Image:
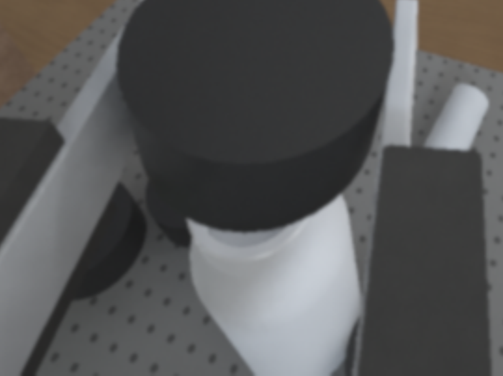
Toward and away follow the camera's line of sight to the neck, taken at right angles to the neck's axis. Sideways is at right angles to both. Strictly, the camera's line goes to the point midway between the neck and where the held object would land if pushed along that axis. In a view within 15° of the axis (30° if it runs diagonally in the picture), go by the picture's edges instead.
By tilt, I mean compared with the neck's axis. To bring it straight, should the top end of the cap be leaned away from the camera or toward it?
Lean it 5 degrees away from the camera.
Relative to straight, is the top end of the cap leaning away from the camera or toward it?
It leans 5 degrees toward the camera.
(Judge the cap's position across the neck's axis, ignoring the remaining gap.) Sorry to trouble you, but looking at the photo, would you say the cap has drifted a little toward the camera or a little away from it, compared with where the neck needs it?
toward
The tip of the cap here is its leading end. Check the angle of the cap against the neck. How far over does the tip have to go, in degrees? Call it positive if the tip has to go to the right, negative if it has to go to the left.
+8°
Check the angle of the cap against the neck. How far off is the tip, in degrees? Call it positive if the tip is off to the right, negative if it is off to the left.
-8°
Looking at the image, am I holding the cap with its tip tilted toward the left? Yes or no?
Yes
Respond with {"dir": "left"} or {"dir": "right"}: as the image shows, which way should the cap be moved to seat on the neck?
{"dir": "left"}
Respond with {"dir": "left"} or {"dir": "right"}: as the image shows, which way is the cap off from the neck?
{"dir": "right"}
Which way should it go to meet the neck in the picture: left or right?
Left
